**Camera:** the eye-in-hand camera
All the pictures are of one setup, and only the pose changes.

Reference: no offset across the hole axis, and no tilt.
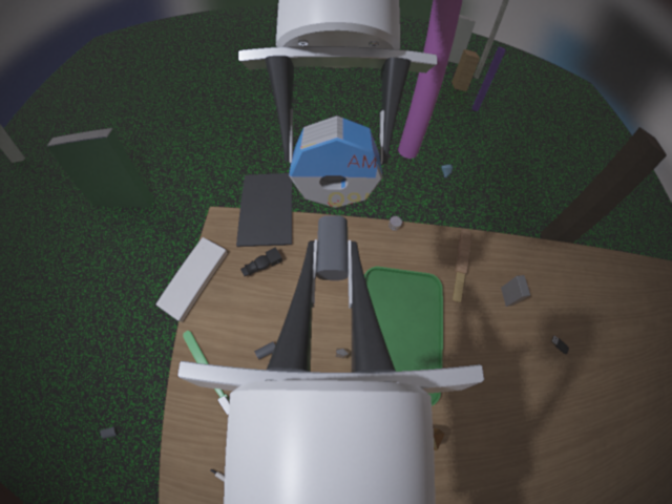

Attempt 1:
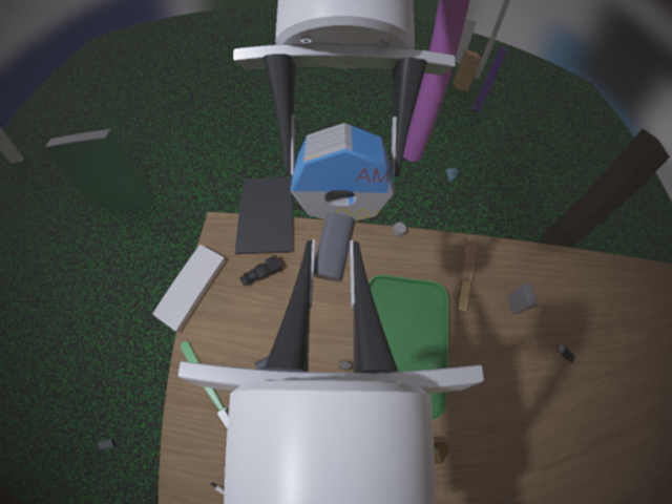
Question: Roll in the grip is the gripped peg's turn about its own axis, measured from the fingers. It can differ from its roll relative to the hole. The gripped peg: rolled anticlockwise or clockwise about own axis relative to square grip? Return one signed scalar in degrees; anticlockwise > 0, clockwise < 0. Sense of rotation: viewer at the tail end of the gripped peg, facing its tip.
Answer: 0

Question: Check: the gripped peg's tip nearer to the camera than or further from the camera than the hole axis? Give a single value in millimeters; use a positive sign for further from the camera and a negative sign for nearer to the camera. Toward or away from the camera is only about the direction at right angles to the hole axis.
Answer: 3

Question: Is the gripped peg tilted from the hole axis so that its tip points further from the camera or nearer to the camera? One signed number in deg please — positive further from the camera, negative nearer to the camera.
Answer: -16

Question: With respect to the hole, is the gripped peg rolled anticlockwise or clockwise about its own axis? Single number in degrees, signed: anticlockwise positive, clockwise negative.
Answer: -2
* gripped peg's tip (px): (341, 218)
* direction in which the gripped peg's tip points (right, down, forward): [0.22, -0.93, 0.29]

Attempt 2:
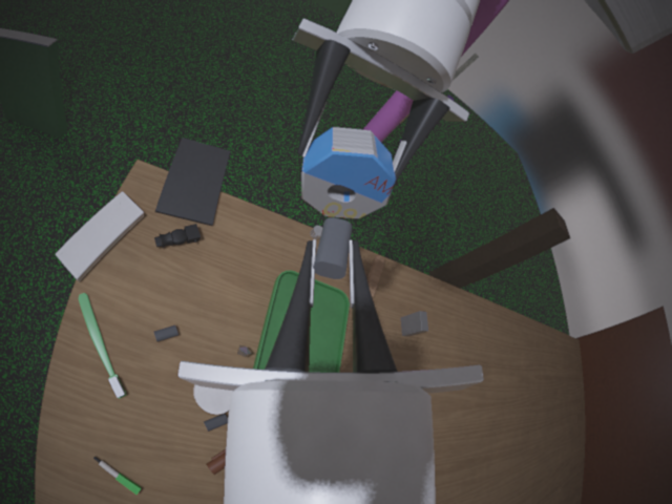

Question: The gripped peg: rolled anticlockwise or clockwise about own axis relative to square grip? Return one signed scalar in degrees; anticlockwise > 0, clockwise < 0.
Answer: -11

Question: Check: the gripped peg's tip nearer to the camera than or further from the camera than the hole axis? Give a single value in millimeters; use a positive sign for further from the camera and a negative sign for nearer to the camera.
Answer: 3

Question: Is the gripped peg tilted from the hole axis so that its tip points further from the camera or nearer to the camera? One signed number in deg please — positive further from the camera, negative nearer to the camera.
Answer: 12

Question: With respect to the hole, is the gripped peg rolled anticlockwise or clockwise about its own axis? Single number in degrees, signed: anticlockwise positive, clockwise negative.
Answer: 16
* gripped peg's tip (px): (338, 226)
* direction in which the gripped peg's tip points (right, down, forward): [0.13, -0.69, 0.71]

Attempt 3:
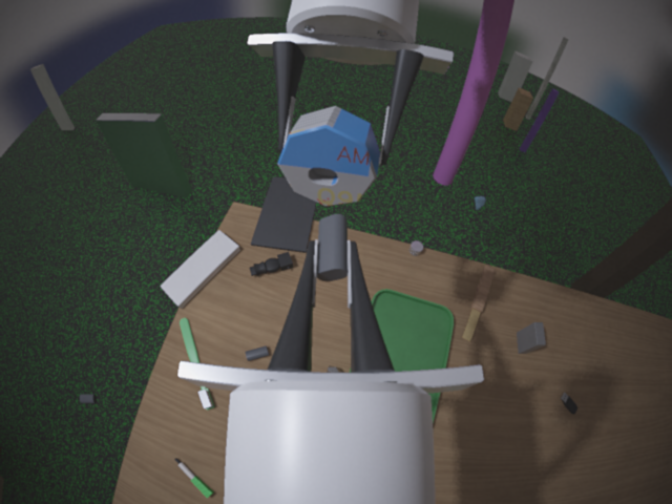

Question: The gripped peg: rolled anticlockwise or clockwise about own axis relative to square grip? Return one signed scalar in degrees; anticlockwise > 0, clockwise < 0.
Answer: 29

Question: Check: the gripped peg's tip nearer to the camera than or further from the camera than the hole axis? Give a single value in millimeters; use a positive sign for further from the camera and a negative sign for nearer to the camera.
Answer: 9

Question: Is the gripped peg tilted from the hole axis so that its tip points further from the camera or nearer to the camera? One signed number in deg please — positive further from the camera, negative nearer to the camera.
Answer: -1

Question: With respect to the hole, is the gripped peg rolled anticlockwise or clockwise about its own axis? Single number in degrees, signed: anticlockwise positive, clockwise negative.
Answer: 29
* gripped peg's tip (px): (333, 221)
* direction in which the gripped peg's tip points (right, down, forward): [0.01, -0.83, 0.55]

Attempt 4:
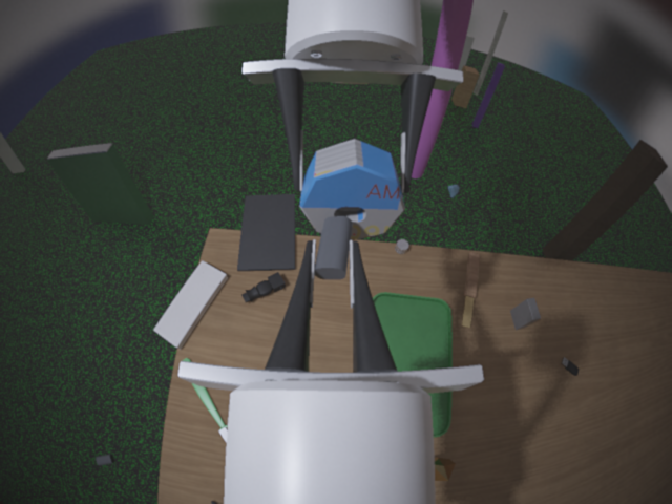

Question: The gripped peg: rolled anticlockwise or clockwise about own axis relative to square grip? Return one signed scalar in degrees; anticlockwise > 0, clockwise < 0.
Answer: 12

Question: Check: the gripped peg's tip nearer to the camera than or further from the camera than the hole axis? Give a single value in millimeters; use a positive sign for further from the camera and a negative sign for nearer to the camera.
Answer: 3

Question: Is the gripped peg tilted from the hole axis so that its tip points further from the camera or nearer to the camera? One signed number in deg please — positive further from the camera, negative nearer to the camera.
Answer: 0

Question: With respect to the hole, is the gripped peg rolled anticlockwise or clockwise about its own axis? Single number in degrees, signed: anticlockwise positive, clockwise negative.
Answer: 12
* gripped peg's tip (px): (338, 223)
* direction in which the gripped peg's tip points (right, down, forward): [0.13, -0.79, 0.60]

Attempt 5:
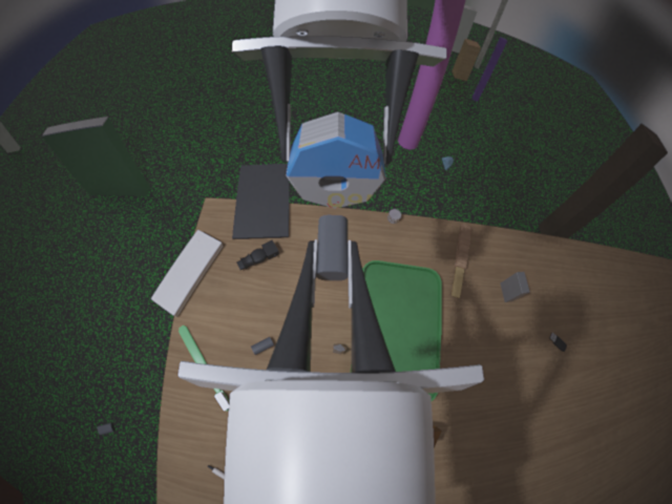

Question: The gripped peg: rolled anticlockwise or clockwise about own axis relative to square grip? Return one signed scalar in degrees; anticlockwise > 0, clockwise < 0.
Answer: 0

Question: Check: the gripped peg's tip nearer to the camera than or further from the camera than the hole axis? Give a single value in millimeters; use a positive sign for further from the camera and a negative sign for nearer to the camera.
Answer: 5

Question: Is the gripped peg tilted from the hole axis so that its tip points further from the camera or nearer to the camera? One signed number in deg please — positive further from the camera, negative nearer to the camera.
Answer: -1

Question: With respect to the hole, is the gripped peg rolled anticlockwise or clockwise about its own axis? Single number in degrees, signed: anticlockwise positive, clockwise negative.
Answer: 1
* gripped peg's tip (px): (333, 220)
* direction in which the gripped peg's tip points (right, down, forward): [0.01, -0.86, 0.51]

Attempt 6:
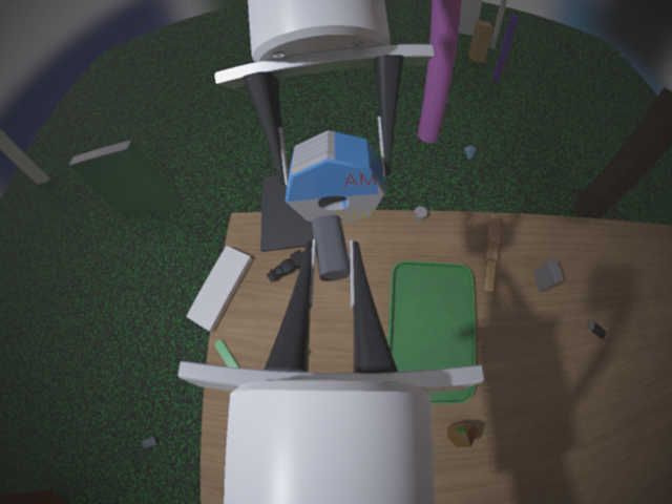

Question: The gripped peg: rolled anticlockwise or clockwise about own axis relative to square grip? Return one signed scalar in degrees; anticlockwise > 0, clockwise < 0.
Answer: 4

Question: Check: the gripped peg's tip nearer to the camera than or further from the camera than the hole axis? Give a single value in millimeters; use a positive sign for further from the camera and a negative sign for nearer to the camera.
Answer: 0

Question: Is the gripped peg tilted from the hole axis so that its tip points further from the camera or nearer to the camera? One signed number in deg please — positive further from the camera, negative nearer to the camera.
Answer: 1

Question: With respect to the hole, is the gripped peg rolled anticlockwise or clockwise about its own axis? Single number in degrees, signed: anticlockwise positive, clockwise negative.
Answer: -5
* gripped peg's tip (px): (326, 221)
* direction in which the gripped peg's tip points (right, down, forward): [-0.15, -0.84, 0.52]

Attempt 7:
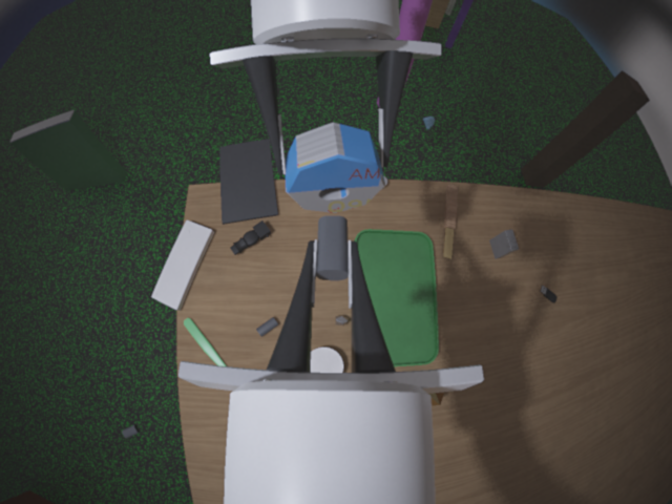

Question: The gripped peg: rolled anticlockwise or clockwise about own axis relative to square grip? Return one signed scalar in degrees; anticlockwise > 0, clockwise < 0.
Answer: 0

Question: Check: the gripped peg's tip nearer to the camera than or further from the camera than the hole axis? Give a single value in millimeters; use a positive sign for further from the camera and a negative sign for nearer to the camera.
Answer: 0

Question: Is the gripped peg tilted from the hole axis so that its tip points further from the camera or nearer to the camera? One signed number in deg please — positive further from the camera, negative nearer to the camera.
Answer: 12

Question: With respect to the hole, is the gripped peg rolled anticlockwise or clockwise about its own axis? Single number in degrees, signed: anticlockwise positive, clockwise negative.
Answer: 0
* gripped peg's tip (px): (333, 221)
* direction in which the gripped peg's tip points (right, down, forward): [0.01, -0.83, 0.55]
